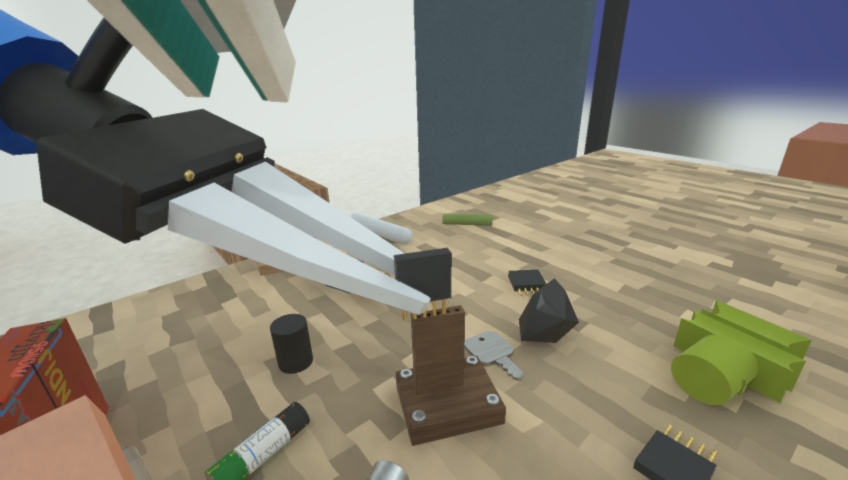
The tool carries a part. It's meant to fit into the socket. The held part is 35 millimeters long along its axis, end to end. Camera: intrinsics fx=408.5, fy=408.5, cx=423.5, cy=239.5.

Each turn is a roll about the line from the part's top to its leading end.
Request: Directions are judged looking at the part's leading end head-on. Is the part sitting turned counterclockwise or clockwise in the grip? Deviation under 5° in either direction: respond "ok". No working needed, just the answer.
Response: clockwise

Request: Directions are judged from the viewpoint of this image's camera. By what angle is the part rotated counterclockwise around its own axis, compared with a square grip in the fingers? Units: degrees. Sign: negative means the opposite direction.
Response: 30.0

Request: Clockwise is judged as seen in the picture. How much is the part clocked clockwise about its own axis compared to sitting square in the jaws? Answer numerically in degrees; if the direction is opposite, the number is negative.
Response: -30.0

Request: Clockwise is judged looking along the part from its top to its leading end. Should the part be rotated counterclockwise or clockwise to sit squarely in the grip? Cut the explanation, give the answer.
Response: clockwise

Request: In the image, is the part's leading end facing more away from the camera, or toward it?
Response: away
